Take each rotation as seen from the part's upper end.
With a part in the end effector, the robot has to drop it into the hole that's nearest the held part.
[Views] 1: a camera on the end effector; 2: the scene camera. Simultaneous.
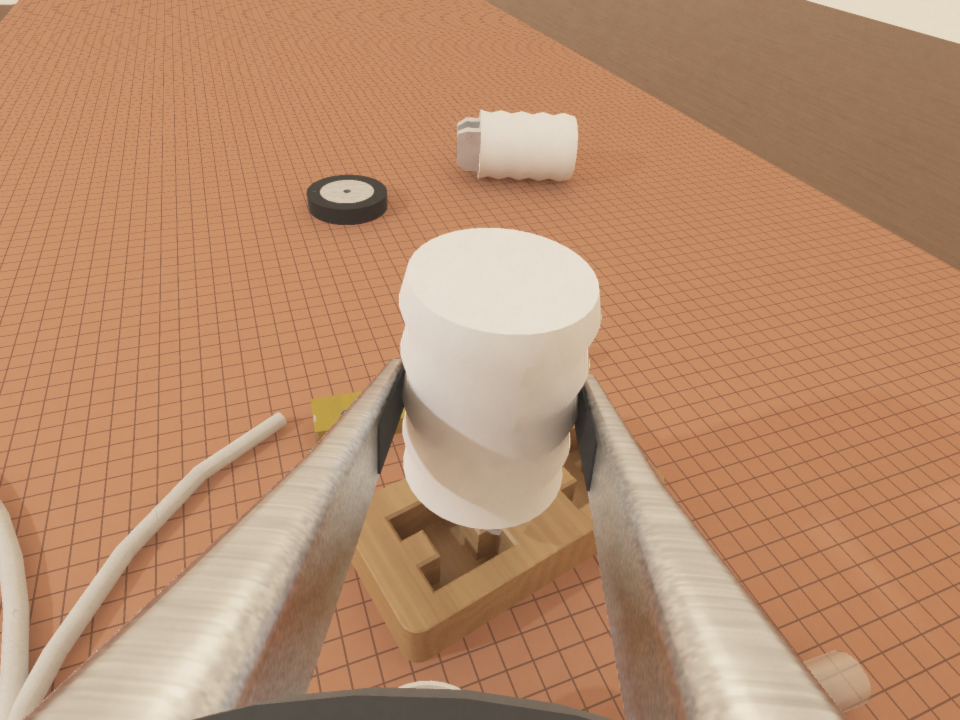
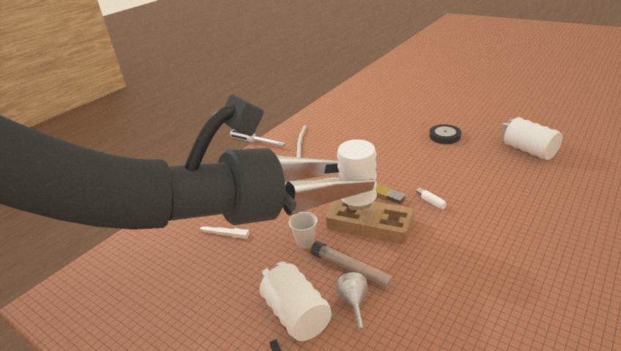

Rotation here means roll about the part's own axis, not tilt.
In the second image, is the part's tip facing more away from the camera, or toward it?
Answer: Away

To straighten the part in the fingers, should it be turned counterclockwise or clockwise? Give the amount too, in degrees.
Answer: Counterclockwise, 26 deg
